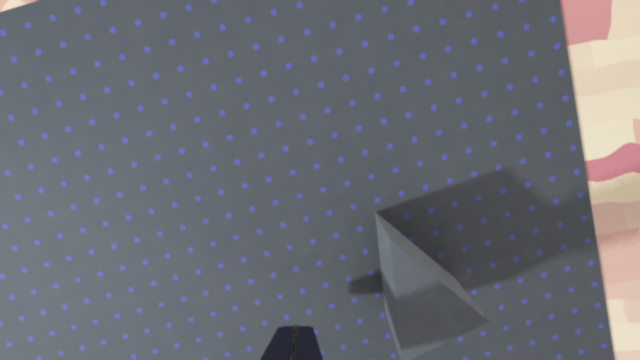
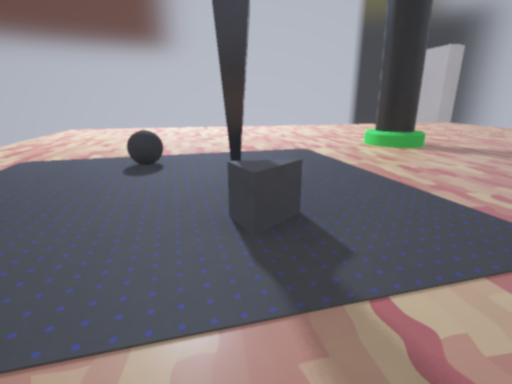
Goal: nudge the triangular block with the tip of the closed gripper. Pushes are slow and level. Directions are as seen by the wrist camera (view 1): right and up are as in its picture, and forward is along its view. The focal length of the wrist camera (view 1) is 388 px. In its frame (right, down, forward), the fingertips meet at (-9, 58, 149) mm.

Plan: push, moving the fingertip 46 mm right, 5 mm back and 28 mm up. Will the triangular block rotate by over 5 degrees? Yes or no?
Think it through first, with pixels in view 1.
The push goes from (296, 331) to (418, 261).
In view 1, it goes mostly right.
The center of mass is at (415, 286).
The push's line passes above the center of mass.
Pushing right, above the center of mass, turns it clockwise.
Answer: Yes

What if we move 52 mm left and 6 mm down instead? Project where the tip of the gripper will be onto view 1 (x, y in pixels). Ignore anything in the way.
(159, 347)
